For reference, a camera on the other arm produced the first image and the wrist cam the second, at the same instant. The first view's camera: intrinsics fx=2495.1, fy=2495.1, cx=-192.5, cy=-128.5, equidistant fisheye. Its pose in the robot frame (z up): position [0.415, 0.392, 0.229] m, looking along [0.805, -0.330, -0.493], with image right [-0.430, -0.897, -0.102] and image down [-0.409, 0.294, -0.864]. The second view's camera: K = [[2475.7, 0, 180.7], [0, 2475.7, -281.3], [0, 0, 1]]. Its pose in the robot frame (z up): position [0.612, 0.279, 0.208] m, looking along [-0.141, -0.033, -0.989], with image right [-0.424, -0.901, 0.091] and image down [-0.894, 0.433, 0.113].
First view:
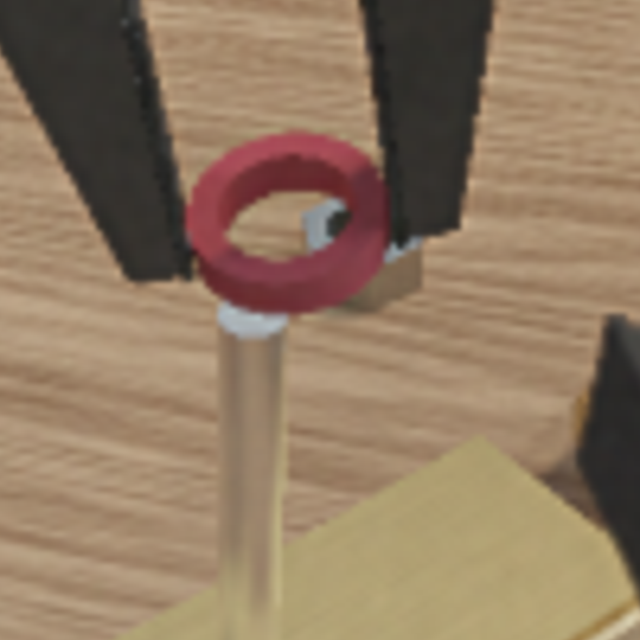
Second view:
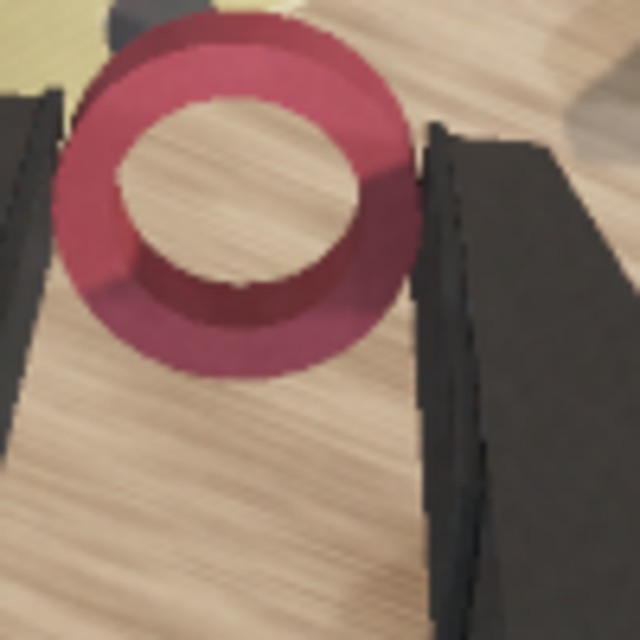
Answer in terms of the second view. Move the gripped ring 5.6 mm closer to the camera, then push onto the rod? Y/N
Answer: No. Tilt the gripped ring's back end 11° right and 5° closer to the camera, pivoting on its leading end. Then make that move, and push it straight on.
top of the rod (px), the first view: (252, 314)
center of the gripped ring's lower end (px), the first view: (292, 241)
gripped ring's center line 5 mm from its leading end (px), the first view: (286, 206)
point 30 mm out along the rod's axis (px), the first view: (252, 71)
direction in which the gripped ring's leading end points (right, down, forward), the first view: [0.25, 0.76, 0.60]
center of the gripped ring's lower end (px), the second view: (239, 173)
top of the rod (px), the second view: (163, 30)
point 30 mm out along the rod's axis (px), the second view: (216, 180)
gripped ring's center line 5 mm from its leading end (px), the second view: (236, 214)
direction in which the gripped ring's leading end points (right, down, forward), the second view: [0.06, -0.26, 0.96]
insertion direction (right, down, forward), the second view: [-0.09, -0.11, 0.99]
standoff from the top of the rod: 13.0 mm
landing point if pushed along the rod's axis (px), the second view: (215, 109)
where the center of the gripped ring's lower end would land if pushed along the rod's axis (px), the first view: (290, 342)
